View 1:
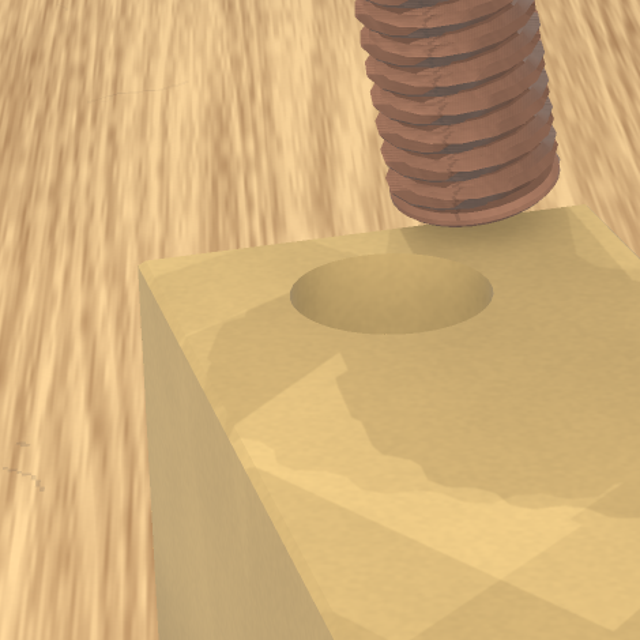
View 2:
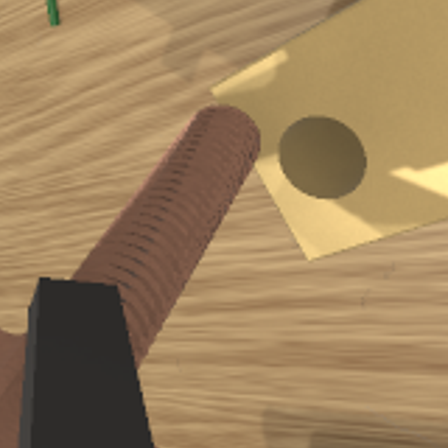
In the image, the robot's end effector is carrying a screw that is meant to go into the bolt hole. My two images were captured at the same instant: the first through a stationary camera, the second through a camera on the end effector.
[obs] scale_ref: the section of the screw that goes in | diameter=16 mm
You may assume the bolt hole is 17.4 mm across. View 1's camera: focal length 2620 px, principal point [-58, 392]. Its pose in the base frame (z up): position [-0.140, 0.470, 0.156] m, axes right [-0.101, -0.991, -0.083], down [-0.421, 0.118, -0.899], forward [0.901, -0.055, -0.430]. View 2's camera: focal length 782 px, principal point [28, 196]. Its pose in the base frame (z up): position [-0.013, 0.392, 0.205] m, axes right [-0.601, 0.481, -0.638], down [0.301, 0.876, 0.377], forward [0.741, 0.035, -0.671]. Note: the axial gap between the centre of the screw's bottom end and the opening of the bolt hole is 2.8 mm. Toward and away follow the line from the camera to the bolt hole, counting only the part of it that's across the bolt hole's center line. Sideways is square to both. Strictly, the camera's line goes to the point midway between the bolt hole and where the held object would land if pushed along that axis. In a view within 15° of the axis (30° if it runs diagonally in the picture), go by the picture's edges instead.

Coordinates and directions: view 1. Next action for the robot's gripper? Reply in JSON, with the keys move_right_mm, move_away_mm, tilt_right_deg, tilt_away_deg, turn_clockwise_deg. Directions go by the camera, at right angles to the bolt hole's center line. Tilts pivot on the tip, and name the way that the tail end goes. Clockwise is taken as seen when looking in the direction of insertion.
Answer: {"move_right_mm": -7.4, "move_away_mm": -17.8, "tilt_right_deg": 8, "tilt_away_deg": 9, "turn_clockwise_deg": 0}
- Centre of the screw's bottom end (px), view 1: [475, 184]
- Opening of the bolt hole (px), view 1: [390, 292]
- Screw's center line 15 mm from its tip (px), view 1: [451, 39]
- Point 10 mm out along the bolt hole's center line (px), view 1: [389, 184]
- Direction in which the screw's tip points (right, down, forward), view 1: [0.25, 0.81, 0.53]
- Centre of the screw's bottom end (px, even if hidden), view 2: [224, 137]
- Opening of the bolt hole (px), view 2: [320, 158]
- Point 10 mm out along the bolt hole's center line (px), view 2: [299, 176]
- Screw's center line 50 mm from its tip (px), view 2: [134, 275]
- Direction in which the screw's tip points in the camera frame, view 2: [0.47, -0.49, 0.73]
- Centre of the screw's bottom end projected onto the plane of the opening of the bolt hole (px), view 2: [230, 133]
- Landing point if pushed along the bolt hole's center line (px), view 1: [475, 213]

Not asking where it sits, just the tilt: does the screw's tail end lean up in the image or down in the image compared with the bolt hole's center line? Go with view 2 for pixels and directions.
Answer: Down

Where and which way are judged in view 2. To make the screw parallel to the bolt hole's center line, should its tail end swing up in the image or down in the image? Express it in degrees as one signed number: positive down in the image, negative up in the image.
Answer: -12

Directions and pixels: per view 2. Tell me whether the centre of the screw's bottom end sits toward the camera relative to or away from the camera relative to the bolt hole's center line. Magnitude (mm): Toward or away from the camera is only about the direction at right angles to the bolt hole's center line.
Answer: Away, 11.9 mm

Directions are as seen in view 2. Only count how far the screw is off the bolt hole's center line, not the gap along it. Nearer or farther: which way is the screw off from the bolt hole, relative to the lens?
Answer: Farther
